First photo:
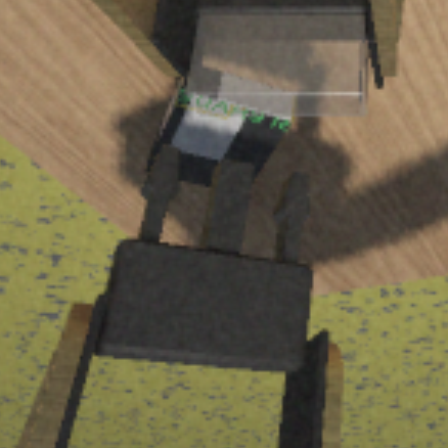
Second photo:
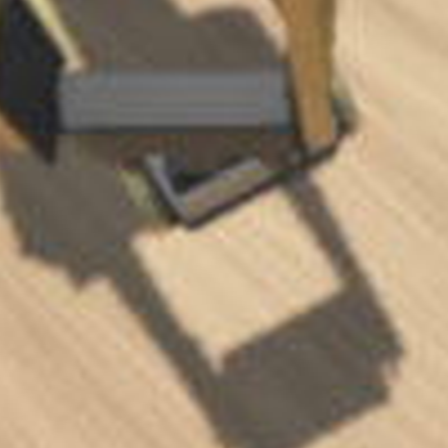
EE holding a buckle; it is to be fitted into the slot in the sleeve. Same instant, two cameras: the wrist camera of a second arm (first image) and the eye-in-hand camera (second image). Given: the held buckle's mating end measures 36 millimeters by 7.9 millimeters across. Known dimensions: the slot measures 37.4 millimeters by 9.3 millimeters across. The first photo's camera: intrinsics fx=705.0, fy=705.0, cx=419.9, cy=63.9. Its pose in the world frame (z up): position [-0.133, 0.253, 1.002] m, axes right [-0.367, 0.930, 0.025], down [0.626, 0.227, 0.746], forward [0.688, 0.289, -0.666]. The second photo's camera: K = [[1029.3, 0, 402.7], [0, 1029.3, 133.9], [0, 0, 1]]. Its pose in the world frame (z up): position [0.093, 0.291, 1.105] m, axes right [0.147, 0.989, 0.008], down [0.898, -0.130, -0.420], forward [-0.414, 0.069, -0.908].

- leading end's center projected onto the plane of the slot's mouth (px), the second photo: x=211, y=166
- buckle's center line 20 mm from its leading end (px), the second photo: x=192, y=129
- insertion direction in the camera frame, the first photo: [0.00, -0.88, 0.48]
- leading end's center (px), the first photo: x=234, y=165
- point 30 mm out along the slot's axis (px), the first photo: x=265, y=234

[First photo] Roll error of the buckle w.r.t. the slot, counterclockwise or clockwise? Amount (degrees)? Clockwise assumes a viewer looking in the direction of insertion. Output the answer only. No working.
28° clockwise
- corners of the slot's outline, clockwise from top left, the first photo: x=192, y=96, x=358, y=96, x=361, y=114, x=203, y=114

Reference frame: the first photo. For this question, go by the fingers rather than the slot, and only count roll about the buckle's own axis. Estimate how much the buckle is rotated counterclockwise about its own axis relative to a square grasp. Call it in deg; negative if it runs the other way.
0
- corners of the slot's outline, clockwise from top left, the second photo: x=157, y=162, x=310, y=84, x=330, y=119, x=176, y=199

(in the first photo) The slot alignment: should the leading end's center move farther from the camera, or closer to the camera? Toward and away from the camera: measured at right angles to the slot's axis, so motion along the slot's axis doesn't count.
closer

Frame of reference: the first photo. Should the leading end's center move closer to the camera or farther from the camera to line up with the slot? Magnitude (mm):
3.9 mm closer

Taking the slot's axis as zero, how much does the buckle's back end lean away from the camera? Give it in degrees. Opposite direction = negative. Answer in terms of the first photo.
-1
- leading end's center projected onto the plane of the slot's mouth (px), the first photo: x=241, y=109
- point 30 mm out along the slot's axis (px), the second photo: x=236, y=106
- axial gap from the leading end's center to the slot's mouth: 14.0 mm
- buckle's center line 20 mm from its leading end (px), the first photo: x=219, y=255
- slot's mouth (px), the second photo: x=244, y=140
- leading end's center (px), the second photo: x=205, y=153
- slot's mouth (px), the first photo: x=278, y=105
